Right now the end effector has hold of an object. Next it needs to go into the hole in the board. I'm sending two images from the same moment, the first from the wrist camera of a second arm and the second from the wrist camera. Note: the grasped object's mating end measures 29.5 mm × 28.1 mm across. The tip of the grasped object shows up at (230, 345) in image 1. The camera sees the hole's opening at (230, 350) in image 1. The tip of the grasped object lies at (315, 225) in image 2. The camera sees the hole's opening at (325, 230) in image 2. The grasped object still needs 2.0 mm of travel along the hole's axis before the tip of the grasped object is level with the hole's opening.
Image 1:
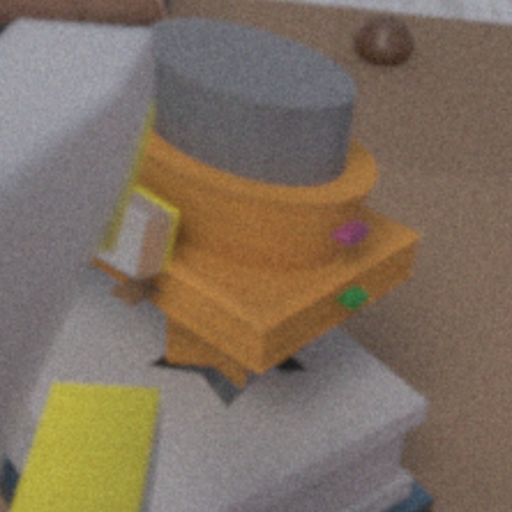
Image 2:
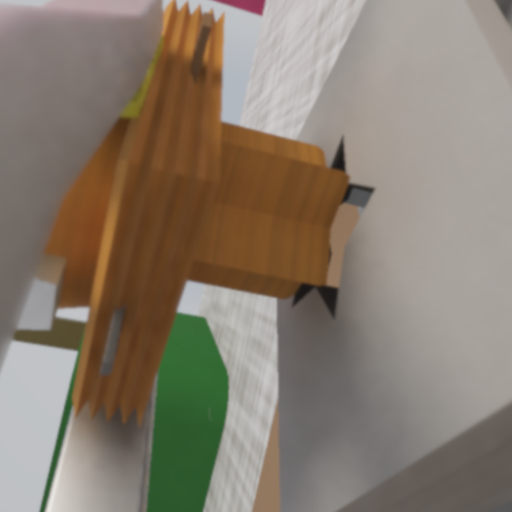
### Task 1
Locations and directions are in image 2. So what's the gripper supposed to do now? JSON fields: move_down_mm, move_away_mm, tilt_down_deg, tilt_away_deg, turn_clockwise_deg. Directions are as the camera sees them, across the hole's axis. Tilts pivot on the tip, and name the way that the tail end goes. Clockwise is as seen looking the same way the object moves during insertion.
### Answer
{"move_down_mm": 0.5, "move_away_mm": -0.1, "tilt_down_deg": 0, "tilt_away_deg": -1, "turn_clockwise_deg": 11}
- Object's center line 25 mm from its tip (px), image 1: (235, 250)
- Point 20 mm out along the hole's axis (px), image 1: (232, 277)
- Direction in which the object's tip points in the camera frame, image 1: [-0.09, 0.79, 0.60]
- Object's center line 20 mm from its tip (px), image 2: (207, 201)
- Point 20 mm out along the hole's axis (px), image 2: (218, 205)
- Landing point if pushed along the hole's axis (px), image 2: (325, 228)
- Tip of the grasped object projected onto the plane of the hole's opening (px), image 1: (230, 352)

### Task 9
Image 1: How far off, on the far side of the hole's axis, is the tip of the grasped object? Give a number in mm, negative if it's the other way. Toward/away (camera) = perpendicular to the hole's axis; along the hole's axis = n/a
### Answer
-1
